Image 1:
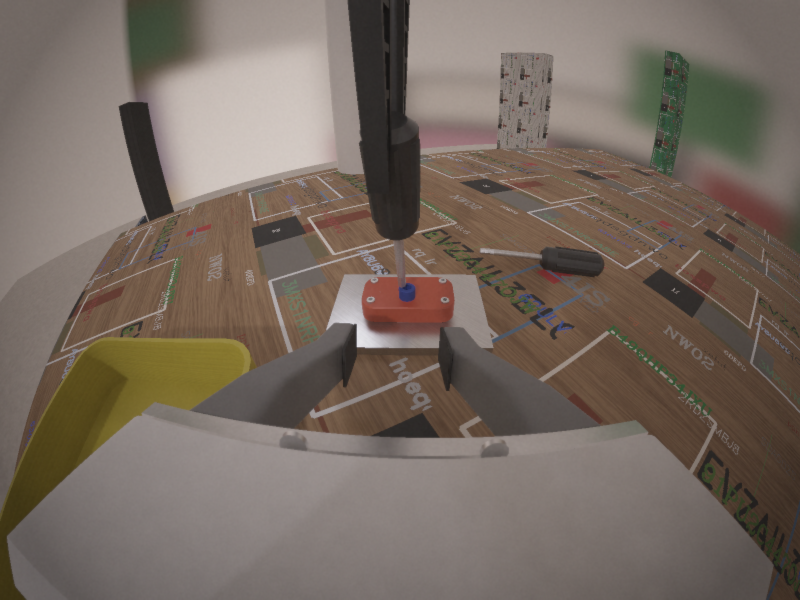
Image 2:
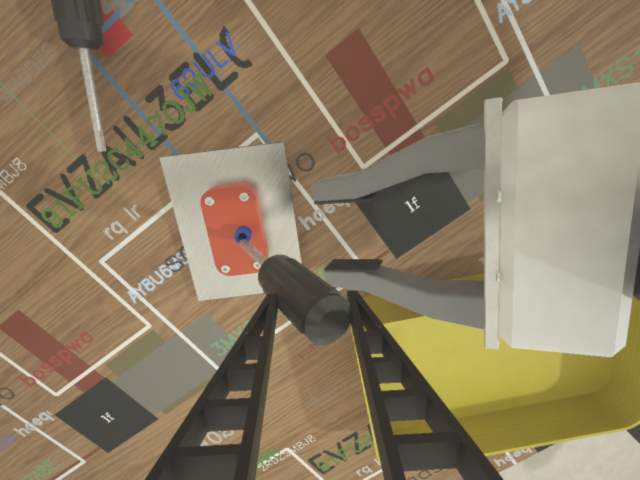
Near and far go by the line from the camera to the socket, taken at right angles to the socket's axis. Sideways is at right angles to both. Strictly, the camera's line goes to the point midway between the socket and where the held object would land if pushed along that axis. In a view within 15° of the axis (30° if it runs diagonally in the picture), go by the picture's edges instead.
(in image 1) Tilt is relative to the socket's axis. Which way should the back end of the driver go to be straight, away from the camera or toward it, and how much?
Away from the camera, 26 degrees.
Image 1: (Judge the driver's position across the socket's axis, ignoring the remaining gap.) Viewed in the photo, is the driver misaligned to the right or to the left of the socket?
Left
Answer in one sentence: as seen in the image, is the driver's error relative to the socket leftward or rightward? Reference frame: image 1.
Its error is leftward.
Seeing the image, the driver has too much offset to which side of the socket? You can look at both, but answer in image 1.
The left
